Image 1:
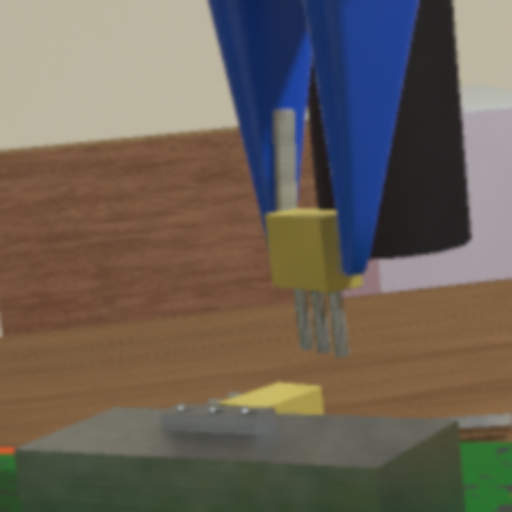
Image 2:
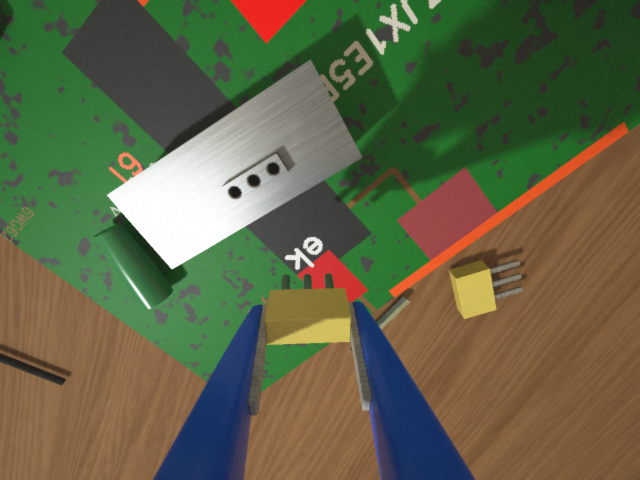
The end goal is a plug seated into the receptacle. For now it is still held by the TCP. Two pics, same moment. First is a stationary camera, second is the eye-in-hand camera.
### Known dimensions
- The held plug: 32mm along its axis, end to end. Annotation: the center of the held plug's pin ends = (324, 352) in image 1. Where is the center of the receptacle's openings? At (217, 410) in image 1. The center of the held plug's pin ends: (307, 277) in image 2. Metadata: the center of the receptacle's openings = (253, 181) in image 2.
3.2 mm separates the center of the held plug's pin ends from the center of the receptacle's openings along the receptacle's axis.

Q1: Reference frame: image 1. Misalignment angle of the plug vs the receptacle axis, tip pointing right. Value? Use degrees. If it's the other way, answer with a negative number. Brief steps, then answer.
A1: Tip at (324, 352)
30 mm back along its center line: (309, 221)
If it were straight, that would be at (311, 221)
The difference has a component of 1.5 px left
At about 4.48 px/mm, that's 1.5 / 4.48 = 0.3 mm
Its tail end leans asin(0.3 / 30) = 1° that way, so its tip points right
Answer: +1

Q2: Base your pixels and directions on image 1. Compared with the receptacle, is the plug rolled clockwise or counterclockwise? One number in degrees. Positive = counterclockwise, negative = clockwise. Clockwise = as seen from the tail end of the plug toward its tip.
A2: -30

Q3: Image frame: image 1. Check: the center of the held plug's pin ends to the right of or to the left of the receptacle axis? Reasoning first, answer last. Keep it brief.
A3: Tip at (324, 352), receptacle at (217, 410)
Gap along the axis ≈ 3.2 mm
Pushed straight in, it lands at (325, 366)
Its miss has a component of 112.3 px right
Scale that way ≈ 4.62 px/mm
Offset = 112.3 / 4.62 = 24.3 mm
Answer: right

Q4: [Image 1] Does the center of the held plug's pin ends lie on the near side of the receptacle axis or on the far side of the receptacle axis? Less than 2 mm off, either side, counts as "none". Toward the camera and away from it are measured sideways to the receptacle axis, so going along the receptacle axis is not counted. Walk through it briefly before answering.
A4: Image 1: tip at (324, 352), receptacle at (217, 410)
Image 2: tip at (307, 277), receptacle at (253, 181)
Let g be the gap along the axis, d the offset away from image 1's camera, and s the offset to the right in image 1
s ≈ 24.3 mm
In image 1 it looks 10.2 mm out along the axis: 0.97 g + 0.22 d - 0.01 s = 10.2
In image 2 it looks 35.9 mm across the axis (right is positive): 0.99 d + 0.15 s = 35.9
Solving: g = 3.4 mm, d = 32.6 mm
Answer: far side

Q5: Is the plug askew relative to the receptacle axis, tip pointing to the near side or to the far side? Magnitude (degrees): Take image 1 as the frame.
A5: near side, 1 degree
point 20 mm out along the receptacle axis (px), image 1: (206, 315)
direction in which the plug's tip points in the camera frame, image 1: [0.10, 0.98, 0.19]
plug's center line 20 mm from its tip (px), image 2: (308, 308)
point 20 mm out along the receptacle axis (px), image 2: (242, 197)
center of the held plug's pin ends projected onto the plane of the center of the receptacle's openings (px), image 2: (307, 273)
